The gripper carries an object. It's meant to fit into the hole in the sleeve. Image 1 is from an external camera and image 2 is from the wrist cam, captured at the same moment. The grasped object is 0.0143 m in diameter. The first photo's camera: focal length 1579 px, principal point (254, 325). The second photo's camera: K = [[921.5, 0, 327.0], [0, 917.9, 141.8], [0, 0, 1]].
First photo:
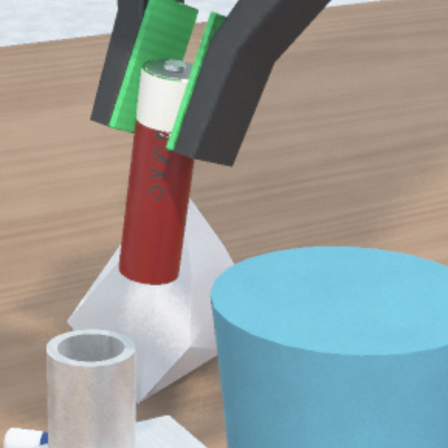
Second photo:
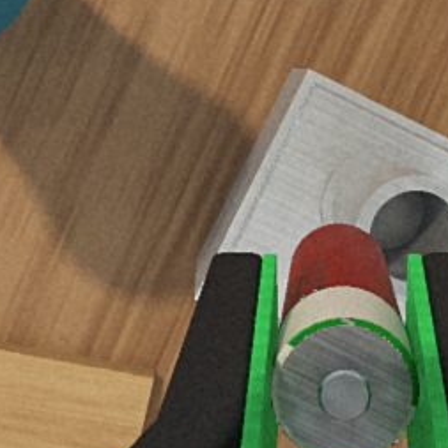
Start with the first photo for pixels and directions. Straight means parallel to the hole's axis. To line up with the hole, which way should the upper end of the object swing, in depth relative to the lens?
Away from the lens

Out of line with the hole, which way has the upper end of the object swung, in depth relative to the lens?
Toward the lens

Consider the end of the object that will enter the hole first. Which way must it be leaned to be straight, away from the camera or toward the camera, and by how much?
Toward the camera, 4°

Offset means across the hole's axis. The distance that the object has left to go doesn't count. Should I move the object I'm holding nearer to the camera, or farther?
I should move it farther.

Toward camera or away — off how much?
10 mm toward the camera.

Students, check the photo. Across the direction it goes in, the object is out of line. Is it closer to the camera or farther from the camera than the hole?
Closer

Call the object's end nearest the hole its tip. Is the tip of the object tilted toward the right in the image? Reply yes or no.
no

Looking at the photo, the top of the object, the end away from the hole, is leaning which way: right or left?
right

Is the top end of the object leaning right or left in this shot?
Right.

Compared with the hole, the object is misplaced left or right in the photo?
Right

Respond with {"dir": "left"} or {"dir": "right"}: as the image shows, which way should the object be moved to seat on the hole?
{"dir": "left"}
